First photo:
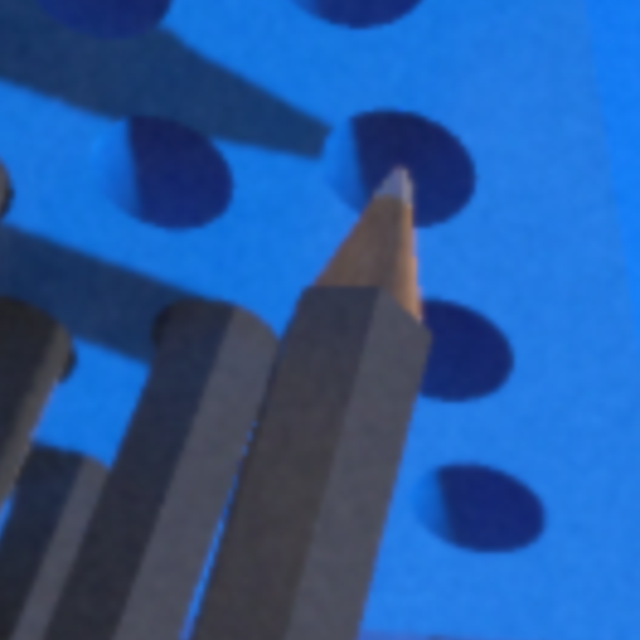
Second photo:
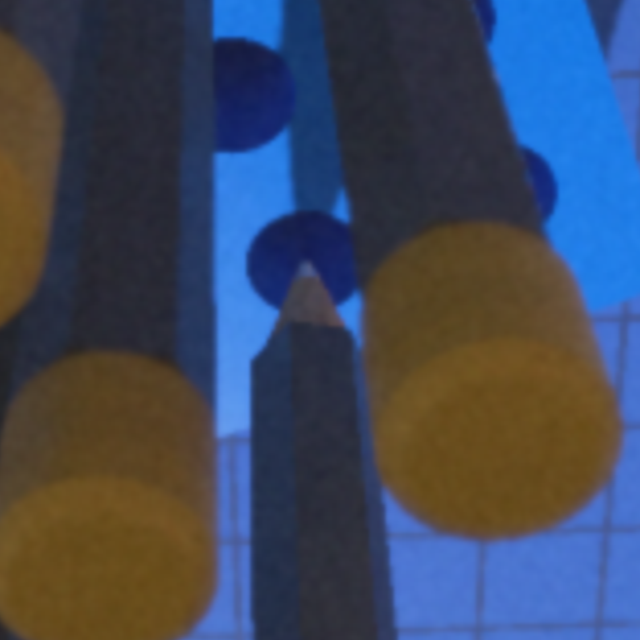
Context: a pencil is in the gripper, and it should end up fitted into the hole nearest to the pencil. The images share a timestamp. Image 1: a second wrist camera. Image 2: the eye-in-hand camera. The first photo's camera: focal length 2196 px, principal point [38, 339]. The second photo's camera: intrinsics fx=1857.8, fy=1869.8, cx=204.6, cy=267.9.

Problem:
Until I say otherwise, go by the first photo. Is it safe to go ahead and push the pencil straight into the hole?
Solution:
Yes. It's lined up and straight, so push it straight in.
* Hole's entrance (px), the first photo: [398, 170]
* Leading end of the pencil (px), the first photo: [400, 173]
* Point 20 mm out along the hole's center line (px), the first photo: [328, 392]
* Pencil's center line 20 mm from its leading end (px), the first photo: [337, 401]
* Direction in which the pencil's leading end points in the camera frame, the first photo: [0.29, -0.72, 0.64]
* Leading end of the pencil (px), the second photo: [305, 266]
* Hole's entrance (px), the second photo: [306, 263]
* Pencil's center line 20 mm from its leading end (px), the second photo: [313, 411]
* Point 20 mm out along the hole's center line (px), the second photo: [318, 403]
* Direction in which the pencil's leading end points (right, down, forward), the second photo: [0.02, -0.53, 0.85]
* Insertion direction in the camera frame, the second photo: [0.00, -0.51, 0.86]
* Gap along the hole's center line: 0.2 mm
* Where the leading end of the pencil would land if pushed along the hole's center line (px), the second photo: [305, 265]
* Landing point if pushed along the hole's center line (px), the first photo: [401, 171]
